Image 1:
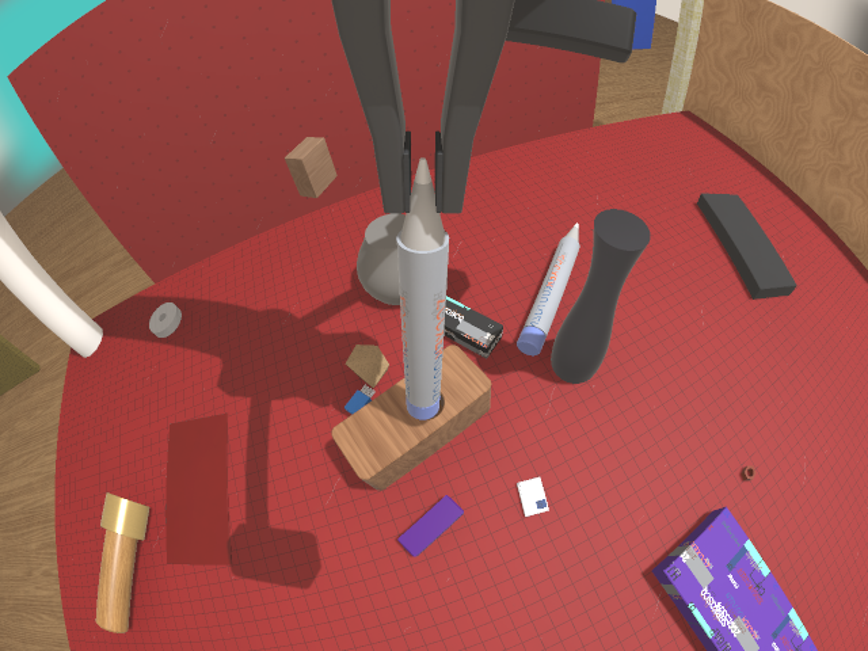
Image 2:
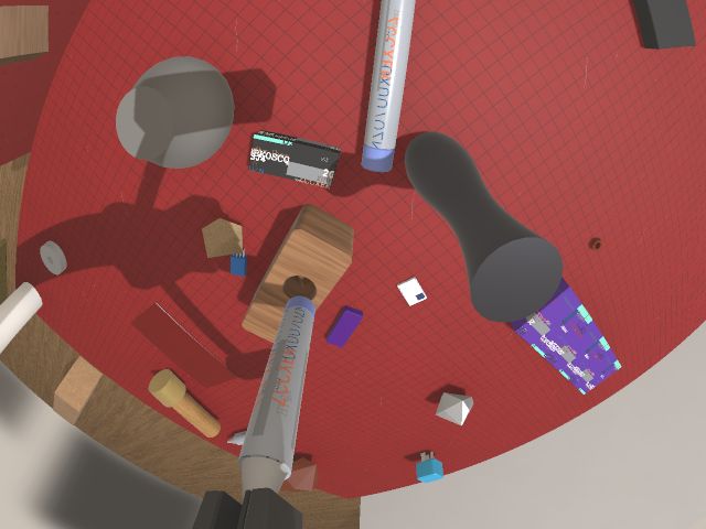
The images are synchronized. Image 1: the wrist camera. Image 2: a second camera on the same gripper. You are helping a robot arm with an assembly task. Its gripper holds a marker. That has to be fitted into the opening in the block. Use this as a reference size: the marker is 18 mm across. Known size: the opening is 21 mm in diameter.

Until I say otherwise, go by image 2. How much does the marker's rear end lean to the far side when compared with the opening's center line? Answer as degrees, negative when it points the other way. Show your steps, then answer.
If it were straight, the marker would be seen about 42° from end-on
It's seen about 31° from end-on
Its rear end leans 42 - 31 = 11° to the near side, so its leading end points to the far side
Answer: -11

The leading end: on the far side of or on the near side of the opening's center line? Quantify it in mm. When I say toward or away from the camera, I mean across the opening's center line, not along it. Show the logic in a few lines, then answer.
Image 2: leading end at (300, 308), opening at (299, 290)
Image 1: leading end at (422, 406), opening at (425, 402)
Let g be the gap along the axis, d the offset away from image 2's camera, and s the offset to the right in image 2
s ≈ 3.7 mm
In image 2 it looks 10.5 mm out along the axis: 0.63 g + 0.77 d - 0.01 s = 10.5
In image 1 it looks -1.4 mm out along the axis: 0.39 g - 0.52 d - 0.76 s = -1.4
Solving: g = 10.5 mm, d = 5.1 mm
Answer: far side, 5.1 mm

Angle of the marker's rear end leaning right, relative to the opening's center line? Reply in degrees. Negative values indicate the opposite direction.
0
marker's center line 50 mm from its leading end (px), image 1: (422, 350)
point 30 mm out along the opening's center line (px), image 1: (418, 381)
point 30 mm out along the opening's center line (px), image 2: (290, 323)
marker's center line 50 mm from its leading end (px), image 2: (288, 359)
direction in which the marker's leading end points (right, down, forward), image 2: [0.00, -0.34, 0.94]
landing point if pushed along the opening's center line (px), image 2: (303, 297)
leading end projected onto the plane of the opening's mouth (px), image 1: (425, 412)
